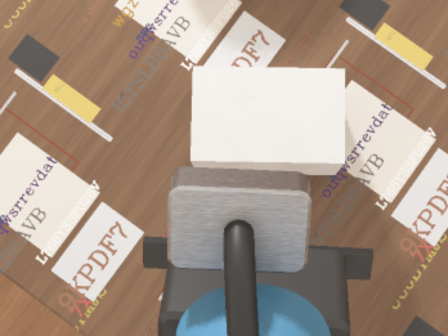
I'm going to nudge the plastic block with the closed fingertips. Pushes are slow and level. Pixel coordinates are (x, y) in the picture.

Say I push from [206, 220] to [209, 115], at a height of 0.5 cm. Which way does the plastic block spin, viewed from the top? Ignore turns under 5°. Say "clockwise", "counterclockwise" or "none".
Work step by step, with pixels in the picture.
In the picture, it goes mostly up.
The center of mass is at [267, 123]. Projected to the push's height, it's at [266, 130].
The push's line passes left of the center of mass.
Pushing up, left of the center of mass, turns it clockwise.
Answer: clockwise
